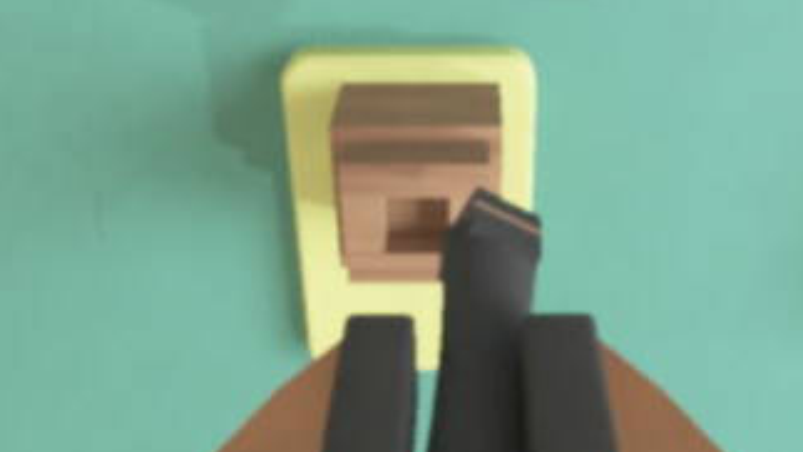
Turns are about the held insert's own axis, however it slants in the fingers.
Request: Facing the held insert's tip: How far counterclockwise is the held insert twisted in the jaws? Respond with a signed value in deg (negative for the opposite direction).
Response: 28

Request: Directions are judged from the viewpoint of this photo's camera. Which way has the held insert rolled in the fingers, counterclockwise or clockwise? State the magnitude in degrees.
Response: 28° clockwise

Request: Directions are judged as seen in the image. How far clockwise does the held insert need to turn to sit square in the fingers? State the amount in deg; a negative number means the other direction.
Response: -28

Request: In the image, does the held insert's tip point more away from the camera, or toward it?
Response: Away
